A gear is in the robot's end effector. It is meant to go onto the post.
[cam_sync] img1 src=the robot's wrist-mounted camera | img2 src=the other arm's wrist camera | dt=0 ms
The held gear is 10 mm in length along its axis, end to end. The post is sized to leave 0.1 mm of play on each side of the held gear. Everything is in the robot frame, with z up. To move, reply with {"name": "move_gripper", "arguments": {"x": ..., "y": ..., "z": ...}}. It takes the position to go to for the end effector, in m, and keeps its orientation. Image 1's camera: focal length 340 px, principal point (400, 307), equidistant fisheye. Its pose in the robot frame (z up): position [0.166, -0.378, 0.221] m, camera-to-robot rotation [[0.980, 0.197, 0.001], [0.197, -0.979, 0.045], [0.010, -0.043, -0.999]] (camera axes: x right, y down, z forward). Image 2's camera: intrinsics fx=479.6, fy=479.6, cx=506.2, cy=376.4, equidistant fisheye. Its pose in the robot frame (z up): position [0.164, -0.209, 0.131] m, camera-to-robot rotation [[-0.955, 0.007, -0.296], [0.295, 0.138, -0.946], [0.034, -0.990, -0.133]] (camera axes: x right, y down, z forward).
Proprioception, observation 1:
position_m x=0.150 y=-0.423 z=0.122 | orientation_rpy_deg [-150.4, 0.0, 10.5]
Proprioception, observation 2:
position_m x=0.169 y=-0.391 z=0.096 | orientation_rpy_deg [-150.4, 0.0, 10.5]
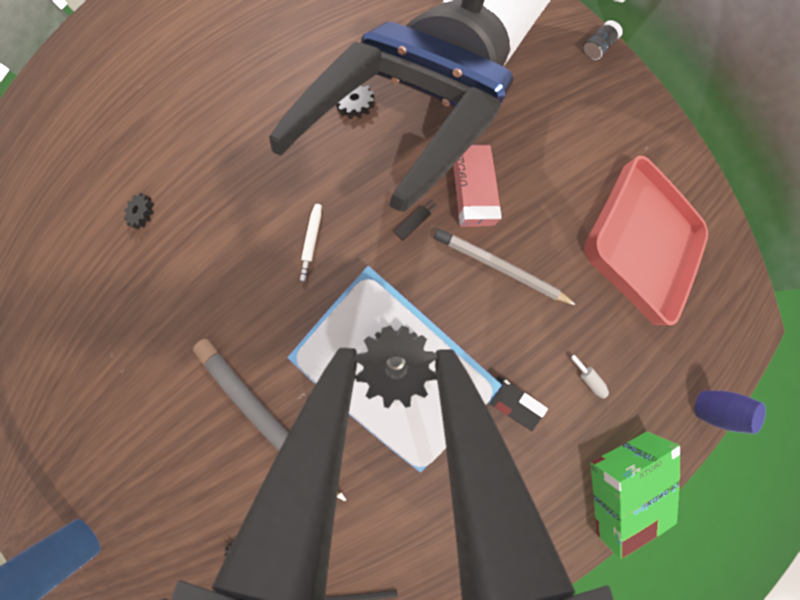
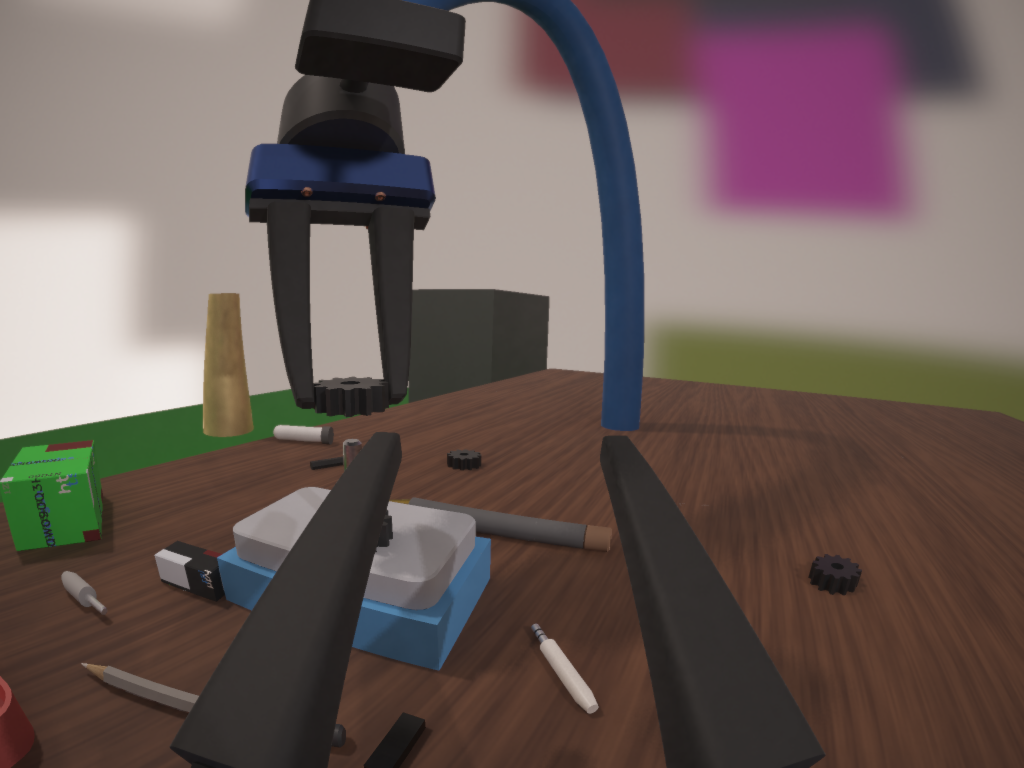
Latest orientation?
[-150.4, 0.0, 10.5]
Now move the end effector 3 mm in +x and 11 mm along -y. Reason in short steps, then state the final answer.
Now at x=0.169 y=-0.391 z=0.096
Move by x=0.003 y=-0.011 z=0.000
x: 0.169 + 0.003 = 0.172
y: -0.391 - 0.011 = -0.402
z: 0.096 + 0.000 = 0.096
So: {"name": "move_gripper", "arguments": {"x": 0.172, "y": -0.402, "z": 0.096}}
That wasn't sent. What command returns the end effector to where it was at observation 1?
{"name": "move_gripper", "arguments": {"x": 0.150, "y": -0.423, "z": 0.122}}
